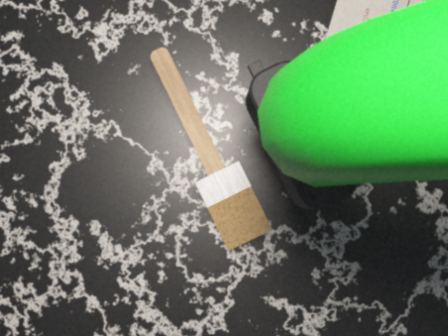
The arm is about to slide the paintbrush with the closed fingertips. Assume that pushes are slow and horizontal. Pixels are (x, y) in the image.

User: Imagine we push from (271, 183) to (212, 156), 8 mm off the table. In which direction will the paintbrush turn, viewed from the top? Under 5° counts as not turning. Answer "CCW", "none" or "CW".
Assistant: none
